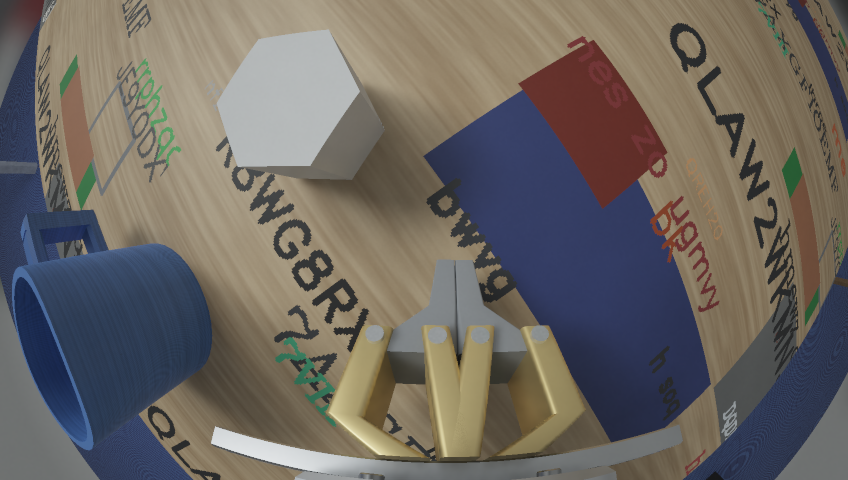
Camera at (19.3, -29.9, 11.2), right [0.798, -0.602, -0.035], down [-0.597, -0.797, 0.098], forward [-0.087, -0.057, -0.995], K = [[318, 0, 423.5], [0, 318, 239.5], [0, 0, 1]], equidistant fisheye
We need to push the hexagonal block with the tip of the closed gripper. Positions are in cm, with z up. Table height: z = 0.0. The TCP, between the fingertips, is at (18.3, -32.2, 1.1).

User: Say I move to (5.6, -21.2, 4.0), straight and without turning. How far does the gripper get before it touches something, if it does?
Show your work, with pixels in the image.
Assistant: Path of the gripper's tip: (452, 284) to (70, 251)
Height above the table: 1.1 cm to 4.0 cm
After 4.6 cm, the body of the gripper hits the mug at (101, 388).
Answer: About 4.6 cm
